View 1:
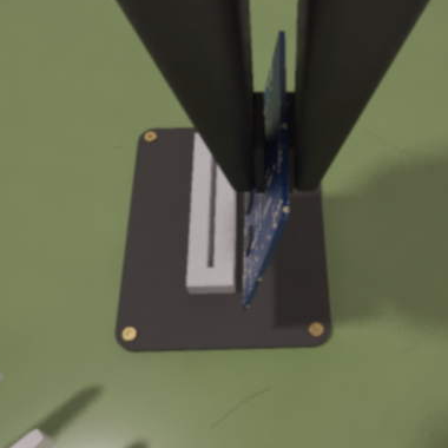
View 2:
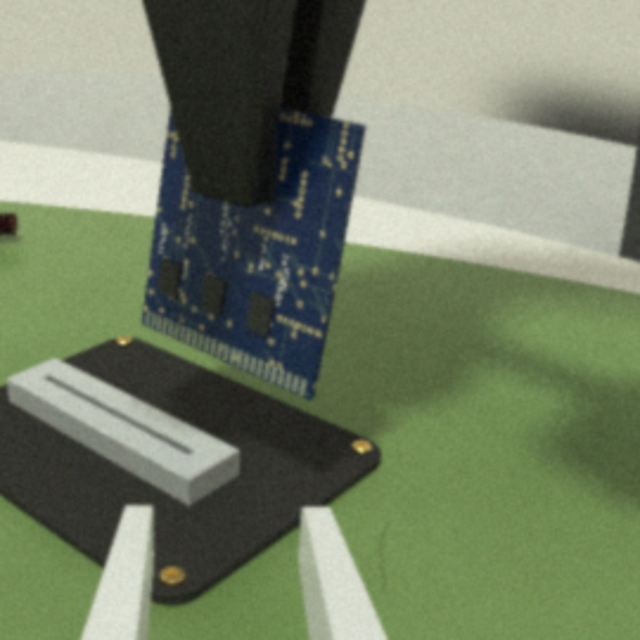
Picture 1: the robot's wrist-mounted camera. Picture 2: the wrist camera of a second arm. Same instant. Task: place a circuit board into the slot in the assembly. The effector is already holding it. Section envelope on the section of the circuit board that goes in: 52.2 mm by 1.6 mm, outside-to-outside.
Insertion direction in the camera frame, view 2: [0.01, 0.86, 0.50]
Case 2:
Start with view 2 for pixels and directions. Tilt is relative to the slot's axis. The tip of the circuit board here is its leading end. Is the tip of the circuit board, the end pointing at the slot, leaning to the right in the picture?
No
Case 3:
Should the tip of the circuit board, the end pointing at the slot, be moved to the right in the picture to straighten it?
Yes
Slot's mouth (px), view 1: (212, 202)
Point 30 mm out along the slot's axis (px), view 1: (201, 152)
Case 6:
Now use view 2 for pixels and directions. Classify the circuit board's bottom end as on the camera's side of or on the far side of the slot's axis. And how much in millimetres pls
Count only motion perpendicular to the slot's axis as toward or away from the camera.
6.8 mm to the camera's side
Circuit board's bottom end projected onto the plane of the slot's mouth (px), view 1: (249, 255)
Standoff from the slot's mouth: 16.7 mm
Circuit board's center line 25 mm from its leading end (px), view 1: (259, 192)
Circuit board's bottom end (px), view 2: (221, 358)
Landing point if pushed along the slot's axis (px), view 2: (220, 422)
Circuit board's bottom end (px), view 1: (247, 233)
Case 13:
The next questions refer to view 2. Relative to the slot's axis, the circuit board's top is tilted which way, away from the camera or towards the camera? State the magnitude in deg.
7° away
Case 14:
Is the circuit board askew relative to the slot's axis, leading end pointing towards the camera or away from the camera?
Towards
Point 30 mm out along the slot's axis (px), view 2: (106, 295)
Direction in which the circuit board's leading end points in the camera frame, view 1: [-0.19, 0.42, 0.89]
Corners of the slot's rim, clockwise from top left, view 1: (211, 146), (217, 146), (213, 266), (207, 267)
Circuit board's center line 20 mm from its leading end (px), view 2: (234, 273)
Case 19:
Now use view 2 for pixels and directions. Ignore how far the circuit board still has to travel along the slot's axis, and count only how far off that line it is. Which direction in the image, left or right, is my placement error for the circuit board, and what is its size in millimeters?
Right, 25.4 mm
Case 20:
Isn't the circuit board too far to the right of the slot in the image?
Yes
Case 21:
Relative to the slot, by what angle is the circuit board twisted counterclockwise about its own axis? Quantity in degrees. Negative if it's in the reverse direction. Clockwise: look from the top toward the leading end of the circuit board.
-1
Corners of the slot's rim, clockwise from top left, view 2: (43, 377), (50, 374), (195, 449), (188, 453)
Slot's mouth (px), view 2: (113, 410)
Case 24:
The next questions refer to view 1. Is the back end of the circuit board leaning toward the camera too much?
Yes
